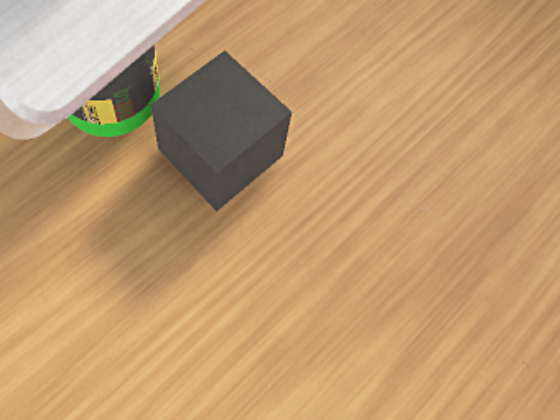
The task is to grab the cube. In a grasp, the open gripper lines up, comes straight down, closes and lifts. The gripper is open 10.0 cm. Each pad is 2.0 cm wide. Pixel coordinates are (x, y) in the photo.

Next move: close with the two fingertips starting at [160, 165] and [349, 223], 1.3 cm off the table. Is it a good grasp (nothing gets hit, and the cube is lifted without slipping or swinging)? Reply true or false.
false
